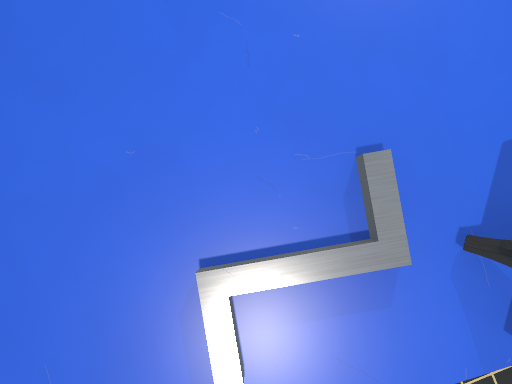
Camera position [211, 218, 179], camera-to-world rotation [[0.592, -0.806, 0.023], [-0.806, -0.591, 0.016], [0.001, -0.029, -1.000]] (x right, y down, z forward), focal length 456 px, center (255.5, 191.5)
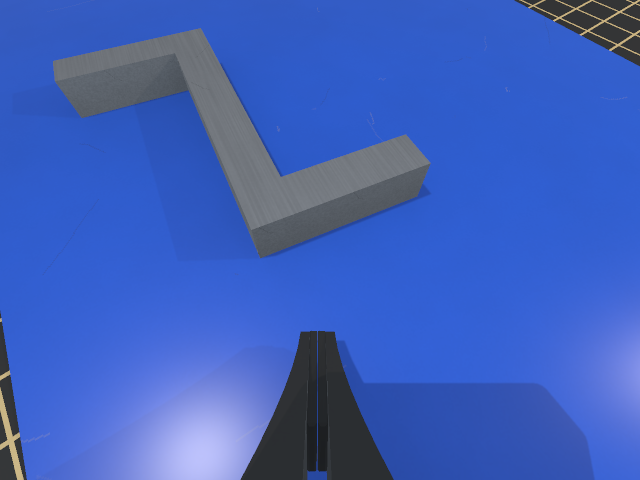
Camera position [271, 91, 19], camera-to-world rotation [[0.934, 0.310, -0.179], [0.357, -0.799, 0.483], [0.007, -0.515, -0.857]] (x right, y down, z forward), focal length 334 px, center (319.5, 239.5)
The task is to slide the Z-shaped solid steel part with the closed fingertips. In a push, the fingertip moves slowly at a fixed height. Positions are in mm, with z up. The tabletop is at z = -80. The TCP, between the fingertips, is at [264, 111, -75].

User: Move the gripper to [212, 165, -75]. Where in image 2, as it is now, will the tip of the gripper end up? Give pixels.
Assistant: [240, 163]

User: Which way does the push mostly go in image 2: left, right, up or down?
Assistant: up

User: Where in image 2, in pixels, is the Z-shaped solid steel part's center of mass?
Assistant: [225, 125]

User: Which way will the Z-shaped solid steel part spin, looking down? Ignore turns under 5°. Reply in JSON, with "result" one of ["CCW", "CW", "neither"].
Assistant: {"result": "neither"}

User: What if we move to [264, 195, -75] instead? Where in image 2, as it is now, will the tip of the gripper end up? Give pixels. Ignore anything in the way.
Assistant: [394, 145]

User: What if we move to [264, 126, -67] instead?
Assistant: [338, 288]

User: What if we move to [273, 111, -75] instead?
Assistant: [348, 362]
